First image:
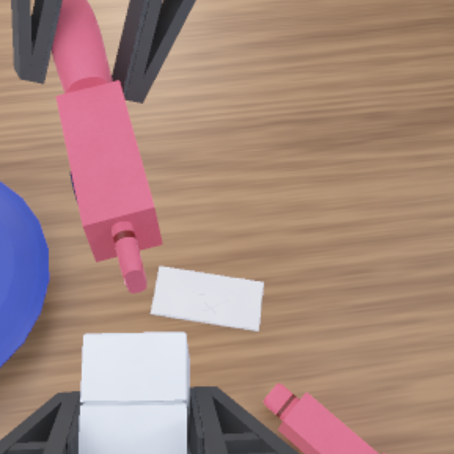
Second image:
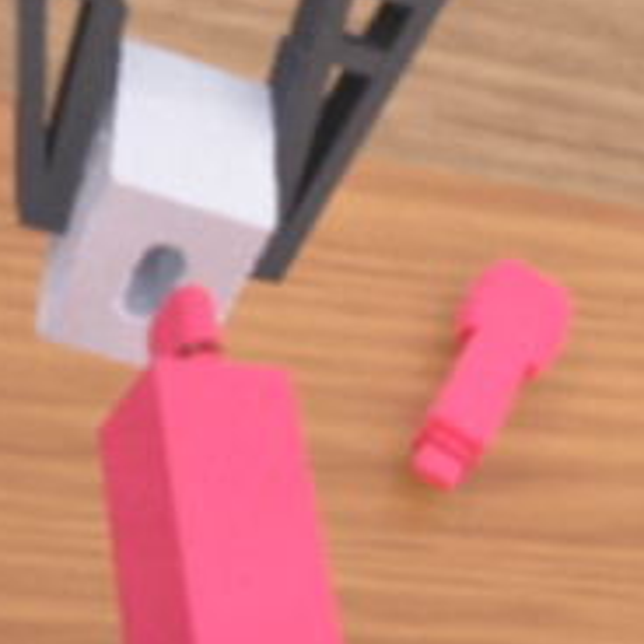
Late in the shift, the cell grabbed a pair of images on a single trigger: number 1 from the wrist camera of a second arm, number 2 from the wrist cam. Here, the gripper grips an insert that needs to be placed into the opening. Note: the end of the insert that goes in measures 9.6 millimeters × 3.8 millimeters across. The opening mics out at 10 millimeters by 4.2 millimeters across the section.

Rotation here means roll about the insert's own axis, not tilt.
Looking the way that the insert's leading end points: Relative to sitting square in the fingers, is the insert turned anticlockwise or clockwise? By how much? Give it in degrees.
28.1 degrees clockwise
